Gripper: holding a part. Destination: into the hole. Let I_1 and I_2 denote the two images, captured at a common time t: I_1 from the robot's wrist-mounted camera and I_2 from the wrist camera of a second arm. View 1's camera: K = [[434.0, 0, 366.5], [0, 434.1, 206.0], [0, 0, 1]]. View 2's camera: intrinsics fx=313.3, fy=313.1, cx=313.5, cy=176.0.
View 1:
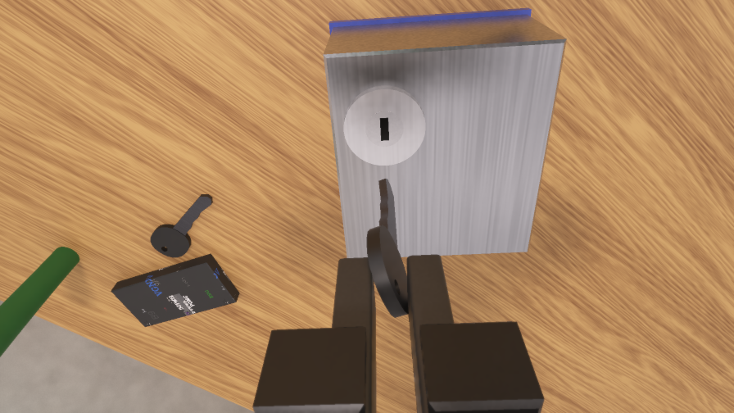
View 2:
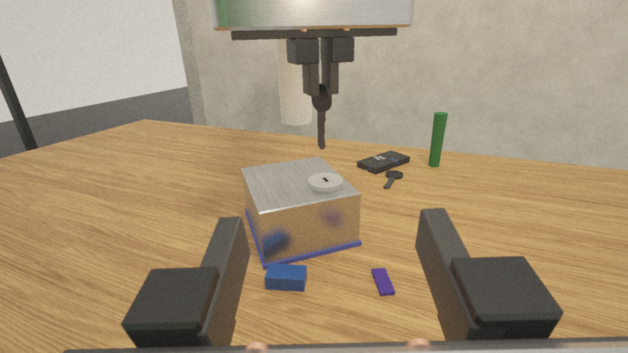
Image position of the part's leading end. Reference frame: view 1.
x=385, y=183

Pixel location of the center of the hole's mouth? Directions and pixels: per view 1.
x=384, y=129

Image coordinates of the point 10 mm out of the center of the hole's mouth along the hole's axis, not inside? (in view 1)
x=385, y=140

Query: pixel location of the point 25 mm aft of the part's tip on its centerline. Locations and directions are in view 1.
x=387, y=225

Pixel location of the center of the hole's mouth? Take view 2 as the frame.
x=325, y=179

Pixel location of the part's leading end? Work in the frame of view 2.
x=322, y=149

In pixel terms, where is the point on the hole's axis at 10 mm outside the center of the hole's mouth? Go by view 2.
x=325, y=169

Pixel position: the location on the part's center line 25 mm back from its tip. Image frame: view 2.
x=321, y=121

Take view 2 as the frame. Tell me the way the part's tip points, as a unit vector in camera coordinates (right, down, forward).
[0.02, 0.91, 0.41]

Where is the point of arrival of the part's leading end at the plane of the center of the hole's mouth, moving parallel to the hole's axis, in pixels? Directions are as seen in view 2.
x=322, y=175

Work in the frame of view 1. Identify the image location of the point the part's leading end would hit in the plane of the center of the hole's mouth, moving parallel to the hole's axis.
x=384, y=150

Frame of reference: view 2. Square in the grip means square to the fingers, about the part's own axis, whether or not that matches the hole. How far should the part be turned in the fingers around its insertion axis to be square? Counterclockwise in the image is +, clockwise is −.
-19.0°

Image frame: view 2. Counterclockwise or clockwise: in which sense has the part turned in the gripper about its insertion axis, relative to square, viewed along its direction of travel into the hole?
Counterclockwise

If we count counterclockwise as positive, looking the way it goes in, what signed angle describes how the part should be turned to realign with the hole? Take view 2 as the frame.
-19.0°

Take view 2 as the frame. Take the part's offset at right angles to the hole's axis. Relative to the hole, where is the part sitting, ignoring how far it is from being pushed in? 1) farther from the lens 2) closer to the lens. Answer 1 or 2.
1

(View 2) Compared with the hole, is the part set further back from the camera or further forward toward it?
Further back
